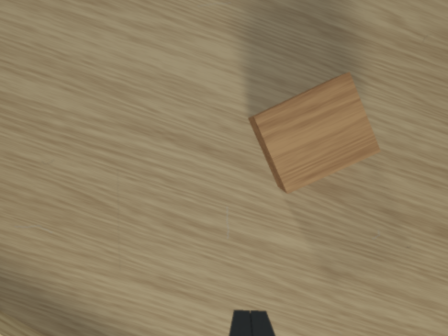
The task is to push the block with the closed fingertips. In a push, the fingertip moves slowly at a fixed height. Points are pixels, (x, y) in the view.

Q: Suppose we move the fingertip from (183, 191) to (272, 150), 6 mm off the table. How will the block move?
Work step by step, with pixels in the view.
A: In the view, it goes mostly right.
The center of mass is at (310, 133).
The push's line passes through the center of mass.
Pushing right, through the center of mass, slides it with almost no turn.
Answer: It slides along with almost no turn.
